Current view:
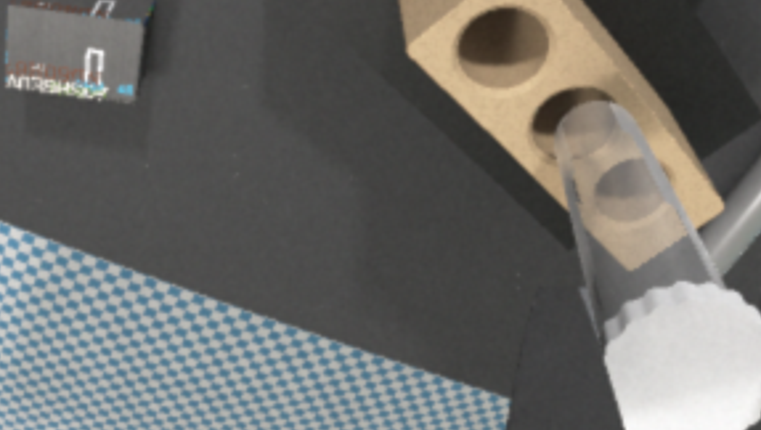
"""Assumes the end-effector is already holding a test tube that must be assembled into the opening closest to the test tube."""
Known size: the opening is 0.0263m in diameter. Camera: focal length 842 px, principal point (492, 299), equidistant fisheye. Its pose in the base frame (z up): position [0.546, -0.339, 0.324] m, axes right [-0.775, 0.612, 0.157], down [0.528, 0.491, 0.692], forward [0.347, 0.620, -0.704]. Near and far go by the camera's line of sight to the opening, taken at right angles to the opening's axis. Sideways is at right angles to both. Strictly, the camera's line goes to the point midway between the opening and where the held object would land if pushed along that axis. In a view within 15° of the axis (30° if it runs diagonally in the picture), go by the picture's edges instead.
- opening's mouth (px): (575, 128)
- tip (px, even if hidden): (597, 141)
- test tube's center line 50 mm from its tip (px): (624, 210)
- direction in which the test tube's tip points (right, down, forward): [-0.01, -0.49, 0.87]
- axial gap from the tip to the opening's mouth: 0.014 m
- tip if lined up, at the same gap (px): (586, 154)
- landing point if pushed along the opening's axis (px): (585, 115)
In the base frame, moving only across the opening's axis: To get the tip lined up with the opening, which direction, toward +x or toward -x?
+x
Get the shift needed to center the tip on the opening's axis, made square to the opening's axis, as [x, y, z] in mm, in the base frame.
[5.0, 1.4, 0.0]
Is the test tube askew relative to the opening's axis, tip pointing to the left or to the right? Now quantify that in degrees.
right, 1 deg
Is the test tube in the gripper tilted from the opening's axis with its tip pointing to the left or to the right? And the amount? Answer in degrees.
right, 1 deg
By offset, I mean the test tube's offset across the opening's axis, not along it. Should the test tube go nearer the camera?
No
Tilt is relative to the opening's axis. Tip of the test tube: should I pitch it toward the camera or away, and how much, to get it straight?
Toward, 17°
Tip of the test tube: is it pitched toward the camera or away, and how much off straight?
Away, 17°
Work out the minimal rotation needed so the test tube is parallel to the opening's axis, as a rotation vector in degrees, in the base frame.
[-17, 3, 0]
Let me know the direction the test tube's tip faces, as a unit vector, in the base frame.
[0.05, 0.29, -0.96]
